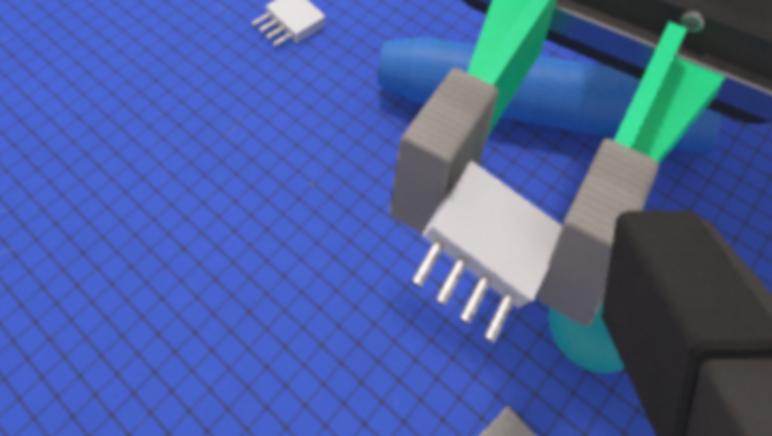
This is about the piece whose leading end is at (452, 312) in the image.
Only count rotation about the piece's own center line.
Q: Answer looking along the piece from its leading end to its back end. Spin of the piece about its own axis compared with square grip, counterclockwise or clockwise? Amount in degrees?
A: 18° clockwise

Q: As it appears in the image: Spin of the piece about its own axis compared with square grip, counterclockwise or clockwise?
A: clockwise

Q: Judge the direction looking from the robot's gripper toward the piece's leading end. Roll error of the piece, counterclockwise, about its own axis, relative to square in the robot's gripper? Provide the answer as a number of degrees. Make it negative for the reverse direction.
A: 18
